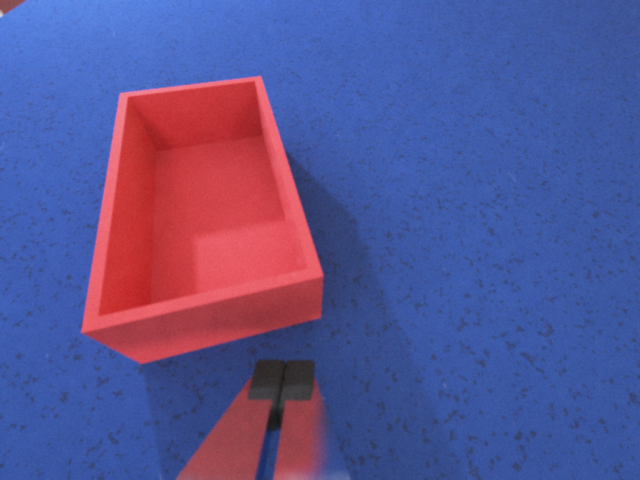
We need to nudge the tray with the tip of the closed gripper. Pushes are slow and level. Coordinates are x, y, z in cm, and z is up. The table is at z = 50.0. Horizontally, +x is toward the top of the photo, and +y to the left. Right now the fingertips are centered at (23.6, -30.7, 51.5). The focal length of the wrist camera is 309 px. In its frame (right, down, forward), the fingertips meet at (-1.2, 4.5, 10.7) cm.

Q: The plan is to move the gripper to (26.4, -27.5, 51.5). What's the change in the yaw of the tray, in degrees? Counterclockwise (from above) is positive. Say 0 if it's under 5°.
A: -10
